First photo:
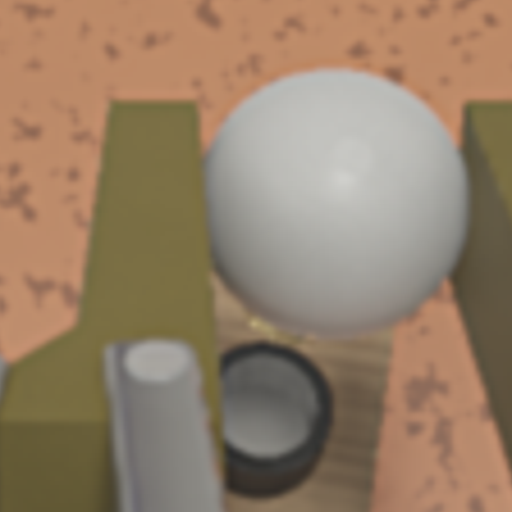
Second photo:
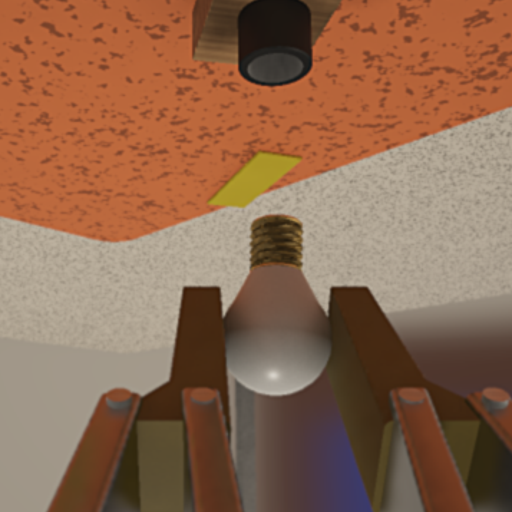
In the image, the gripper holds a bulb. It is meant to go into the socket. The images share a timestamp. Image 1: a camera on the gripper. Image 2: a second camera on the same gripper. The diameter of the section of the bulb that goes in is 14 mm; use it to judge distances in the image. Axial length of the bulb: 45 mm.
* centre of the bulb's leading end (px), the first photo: (293, 289)
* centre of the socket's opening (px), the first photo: (264, 405)
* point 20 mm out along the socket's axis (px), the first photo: (274, 359)
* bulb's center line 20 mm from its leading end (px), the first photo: (316, 237)
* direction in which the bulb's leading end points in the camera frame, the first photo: [-0.04, 0.34, 0.94]
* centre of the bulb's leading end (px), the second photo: (276, 224)
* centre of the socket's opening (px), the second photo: (275, 68)
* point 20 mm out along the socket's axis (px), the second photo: (276, 137)
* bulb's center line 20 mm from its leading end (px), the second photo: (275, 297)
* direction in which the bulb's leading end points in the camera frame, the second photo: [0.04, -0.96, 0.26]
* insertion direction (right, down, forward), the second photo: [0.00, -0.98, 0.18]
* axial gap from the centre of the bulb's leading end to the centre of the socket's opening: 44.0 mm
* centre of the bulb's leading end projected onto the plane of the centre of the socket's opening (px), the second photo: (273, 69)
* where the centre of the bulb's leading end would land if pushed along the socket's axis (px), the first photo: (267, 401)
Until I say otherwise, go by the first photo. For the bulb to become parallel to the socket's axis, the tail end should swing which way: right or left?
left
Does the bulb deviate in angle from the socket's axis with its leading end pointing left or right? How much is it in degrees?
3.5° left
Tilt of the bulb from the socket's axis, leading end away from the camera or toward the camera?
away
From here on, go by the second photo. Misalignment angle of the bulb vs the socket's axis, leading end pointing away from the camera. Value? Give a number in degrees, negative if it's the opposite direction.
5.1
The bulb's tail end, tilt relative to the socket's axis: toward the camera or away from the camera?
toward
